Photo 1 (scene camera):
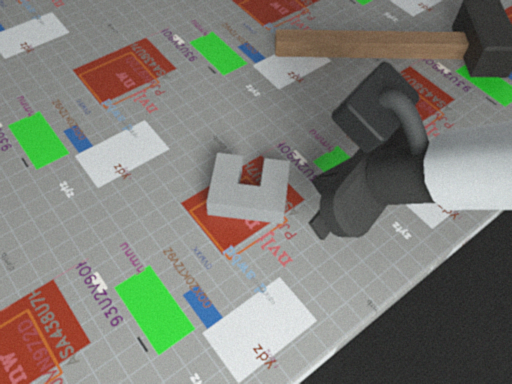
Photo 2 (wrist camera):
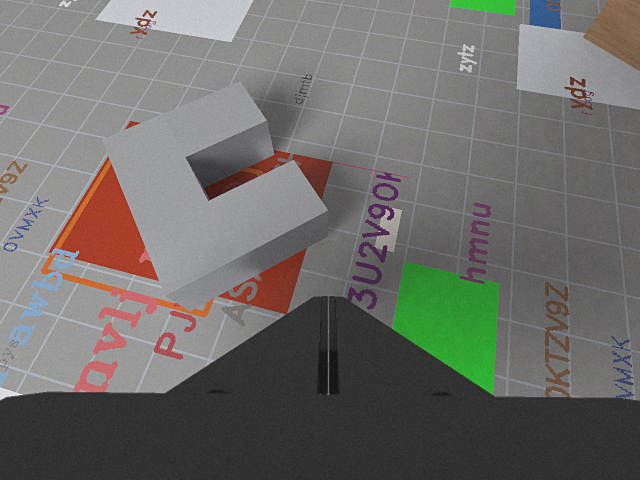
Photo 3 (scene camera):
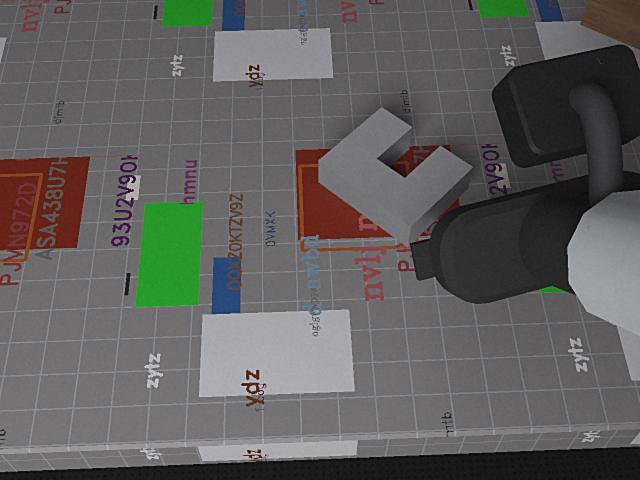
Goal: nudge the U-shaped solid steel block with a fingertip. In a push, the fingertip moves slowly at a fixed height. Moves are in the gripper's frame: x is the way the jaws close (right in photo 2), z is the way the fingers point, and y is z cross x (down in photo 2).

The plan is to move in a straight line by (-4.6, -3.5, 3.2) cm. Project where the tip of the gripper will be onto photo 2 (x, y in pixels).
(207, 188)

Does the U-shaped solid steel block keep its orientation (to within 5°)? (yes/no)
yes

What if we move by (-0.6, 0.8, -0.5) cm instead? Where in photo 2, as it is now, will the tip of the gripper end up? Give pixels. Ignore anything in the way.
(308, 344)

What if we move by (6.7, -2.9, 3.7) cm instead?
(500, 201)
